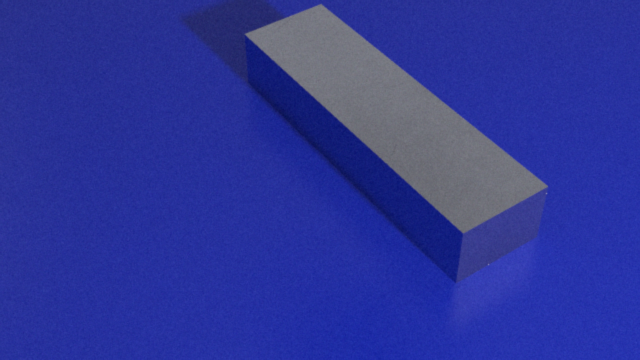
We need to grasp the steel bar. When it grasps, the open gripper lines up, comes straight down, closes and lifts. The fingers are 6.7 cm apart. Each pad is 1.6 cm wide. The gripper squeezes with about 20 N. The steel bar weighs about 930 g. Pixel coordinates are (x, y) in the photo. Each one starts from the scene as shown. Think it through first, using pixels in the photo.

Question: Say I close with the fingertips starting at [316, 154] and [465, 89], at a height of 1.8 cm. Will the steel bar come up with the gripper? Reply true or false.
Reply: Way in: clear.
The fingers overlap it by 0.7 cm from their tips.
Width at the pads: 3.6 cm
Once gripped, the pads press on it head-on.
Weight: about 930 g
Center of mass: [381, 128], 0.4 cm horizontally from the middle of where it's gripped
The pads can hold that.
Answer: true

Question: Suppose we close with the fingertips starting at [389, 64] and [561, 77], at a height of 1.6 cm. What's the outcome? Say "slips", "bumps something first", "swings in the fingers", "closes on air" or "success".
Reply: Way in: a finger hits the steel bar at [364, 40].
Answer: bumps something first
